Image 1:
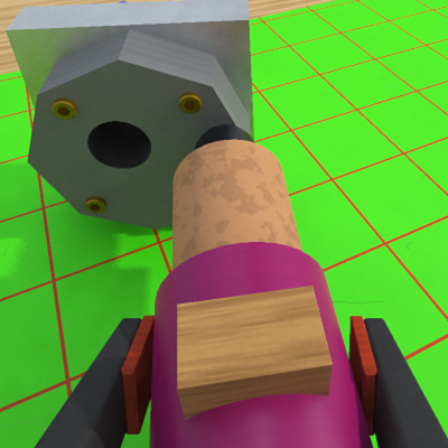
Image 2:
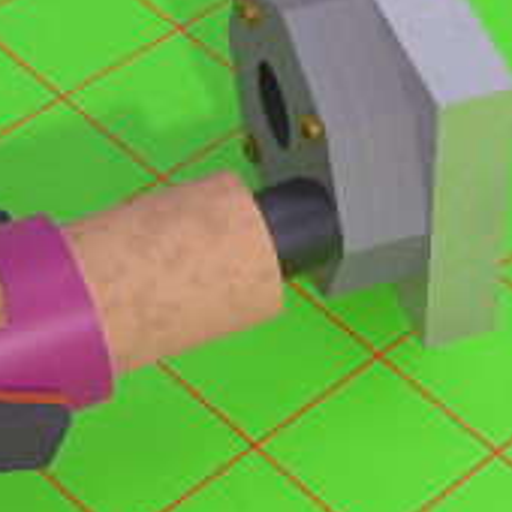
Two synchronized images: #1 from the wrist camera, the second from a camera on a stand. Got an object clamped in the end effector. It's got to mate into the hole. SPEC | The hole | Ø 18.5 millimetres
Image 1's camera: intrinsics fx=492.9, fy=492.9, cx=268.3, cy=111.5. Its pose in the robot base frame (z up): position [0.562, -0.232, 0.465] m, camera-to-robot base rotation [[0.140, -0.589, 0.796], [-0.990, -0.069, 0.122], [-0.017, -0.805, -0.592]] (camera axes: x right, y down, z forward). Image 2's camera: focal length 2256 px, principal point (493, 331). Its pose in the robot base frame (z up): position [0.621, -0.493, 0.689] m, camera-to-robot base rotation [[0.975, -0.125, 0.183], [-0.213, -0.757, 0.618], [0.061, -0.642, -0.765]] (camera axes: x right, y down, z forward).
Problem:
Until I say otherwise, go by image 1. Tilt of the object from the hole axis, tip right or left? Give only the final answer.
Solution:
left
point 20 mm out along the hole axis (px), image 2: (178, 129)
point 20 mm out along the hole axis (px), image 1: (105, 194)
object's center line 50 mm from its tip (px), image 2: (82, 303)
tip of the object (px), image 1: (224, 144)
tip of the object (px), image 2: (325, 216)
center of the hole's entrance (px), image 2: (273, 105)
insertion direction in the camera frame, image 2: [0.91, -0.27, 0.30]
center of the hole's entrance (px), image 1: (119, 145)
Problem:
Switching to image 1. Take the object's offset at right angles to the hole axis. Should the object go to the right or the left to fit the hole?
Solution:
It should go to the left.
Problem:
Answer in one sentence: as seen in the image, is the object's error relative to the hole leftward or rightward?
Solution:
Its error is rightward.
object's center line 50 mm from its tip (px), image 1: (241, 291)
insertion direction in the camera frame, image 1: [-0.06, -0.59, 0.80]
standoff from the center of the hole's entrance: 0.8 mm
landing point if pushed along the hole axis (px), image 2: (329, 215)
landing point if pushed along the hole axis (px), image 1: (224, 142)
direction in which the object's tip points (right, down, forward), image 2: [0.88, -0.34, 0.34]
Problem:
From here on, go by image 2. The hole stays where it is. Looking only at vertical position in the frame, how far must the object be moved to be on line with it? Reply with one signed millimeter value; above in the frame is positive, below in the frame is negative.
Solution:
+23.6 mm
